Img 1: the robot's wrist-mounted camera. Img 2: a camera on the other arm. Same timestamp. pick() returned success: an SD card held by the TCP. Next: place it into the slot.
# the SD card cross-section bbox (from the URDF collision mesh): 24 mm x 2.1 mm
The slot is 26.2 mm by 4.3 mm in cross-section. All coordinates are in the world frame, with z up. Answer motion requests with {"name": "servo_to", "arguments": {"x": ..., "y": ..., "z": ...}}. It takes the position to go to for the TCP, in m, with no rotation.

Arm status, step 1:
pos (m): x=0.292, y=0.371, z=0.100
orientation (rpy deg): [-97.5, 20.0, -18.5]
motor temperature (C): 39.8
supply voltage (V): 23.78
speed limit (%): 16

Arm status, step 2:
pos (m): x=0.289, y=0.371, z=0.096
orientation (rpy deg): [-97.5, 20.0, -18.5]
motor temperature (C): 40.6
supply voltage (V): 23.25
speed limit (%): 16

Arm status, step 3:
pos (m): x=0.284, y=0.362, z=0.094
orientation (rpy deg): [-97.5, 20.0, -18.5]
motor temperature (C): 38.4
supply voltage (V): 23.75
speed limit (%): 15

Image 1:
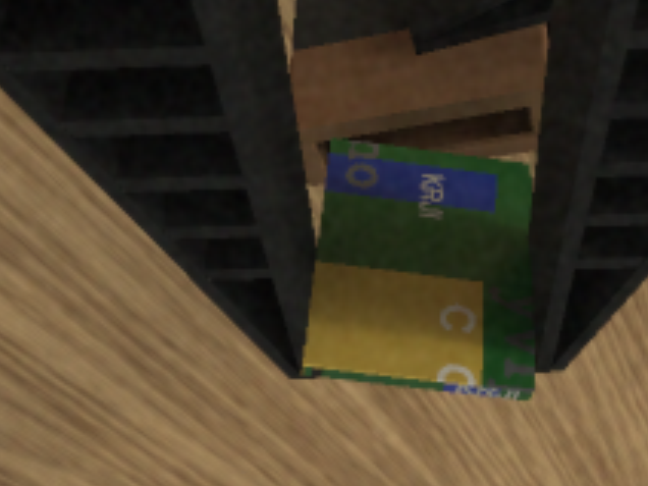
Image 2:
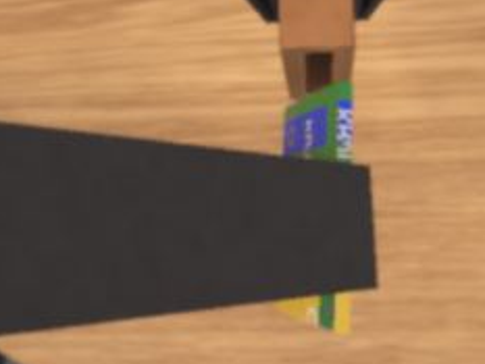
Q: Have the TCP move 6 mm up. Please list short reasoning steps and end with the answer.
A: Now at x=0.284, y=0.362, z=0.094
Move by x=0.000, y=0.000, z=0.006
x: 0.284 + 0.000 = 0.284
y: 0.362 + 0.000 = 0.362
z: 0.094 + 0.006 = 0.100
Answer: {"name": "servo_to", "arguments": {"x": 0.284, "y": 0.362, "z": 0.100}}
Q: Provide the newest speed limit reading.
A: 15%
